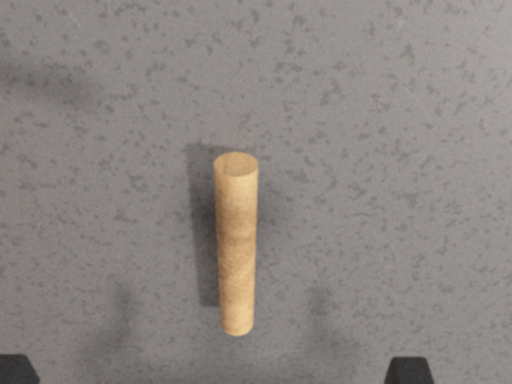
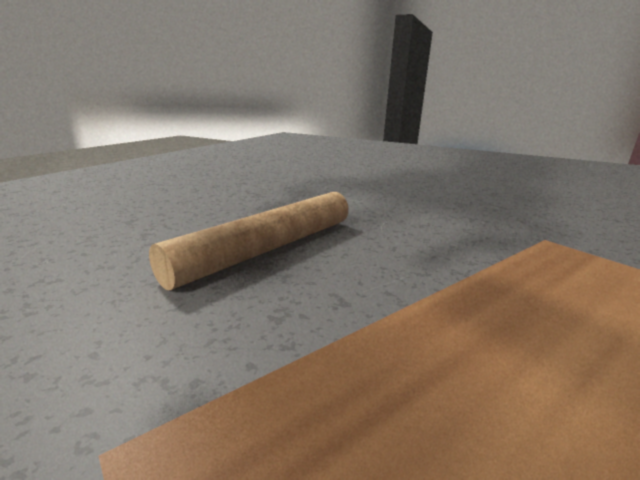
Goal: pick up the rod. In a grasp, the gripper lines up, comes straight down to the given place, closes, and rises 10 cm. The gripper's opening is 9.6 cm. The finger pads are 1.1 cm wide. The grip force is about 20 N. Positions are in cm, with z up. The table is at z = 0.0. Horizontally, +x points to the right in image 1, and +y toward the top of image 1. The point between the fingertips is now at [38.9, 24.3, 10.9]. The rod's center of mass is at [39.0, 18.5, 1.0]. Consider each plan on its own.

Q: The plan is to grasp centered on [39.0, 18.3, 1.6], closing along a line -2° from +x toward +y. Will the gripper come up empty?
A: Yes.

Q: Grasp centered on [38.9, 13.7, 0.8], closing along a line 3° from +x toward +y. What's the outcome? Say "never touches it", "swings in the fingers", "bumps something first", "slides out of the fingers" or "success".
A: success
